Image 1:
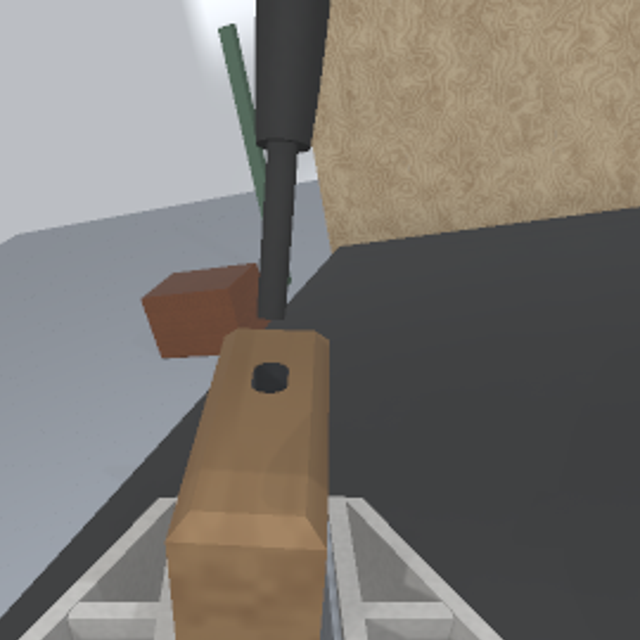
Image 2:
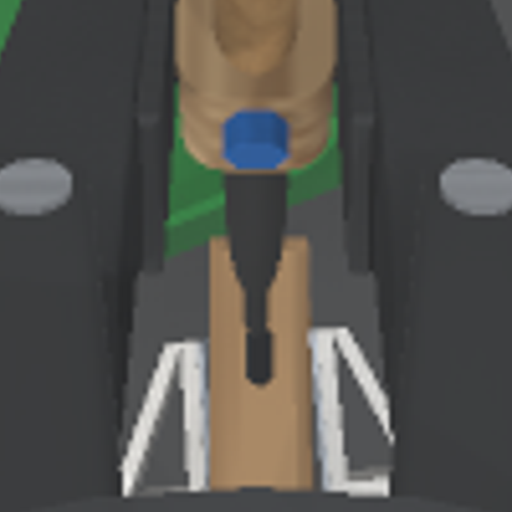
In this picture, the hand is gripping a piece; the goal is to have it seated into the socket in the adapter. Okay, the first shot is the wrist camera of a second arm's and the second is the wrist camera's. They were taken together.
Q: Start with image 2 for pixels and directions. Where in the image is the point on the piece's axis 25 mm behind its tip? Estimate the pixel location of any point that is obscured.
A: (256,209)

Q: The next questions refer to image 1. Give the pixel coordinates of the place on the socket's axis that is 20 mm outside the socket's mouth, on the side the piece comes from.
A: (274,97)

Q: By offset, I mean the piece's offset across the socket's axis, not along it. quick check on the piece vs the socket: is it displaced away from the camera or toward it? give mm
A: away from the camera, 4 mm

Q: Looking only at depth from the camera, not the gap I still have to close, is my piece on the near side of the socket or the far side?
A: It's on the far side.

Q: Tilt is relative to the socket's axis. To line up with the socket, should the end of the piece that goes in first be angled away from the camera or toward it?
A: away

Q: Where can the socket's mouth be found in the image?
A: (270,377)

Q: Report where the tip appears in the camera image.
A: (271,318)

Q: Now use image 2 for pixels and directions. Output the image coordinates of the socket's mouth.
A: (259,355)

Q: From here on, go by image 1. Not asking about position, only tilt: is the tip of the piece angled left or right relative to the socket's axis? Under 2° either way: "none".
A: Left

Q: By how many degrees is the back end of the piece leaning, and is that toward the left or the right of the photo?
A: 3°, toward the right.

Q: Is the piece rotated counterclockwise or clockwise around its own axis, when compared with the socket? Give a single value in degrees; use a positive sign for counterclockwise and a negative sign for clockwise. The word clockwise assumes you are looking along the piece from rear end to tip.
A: 0

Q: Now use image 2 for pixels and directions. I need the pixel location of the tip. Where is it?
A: (256,310)

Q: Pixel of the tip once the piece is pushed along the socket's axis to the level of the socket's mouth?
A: (257,312)

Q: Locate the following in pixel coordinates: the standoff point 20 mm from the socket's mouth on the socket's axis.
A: (251,349)

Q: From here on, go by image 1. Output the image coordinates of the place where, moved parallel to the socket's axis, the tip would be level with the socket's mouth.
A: (270,356)

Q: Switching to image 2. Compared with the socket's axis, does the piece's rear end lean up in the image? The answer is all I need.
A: Yes
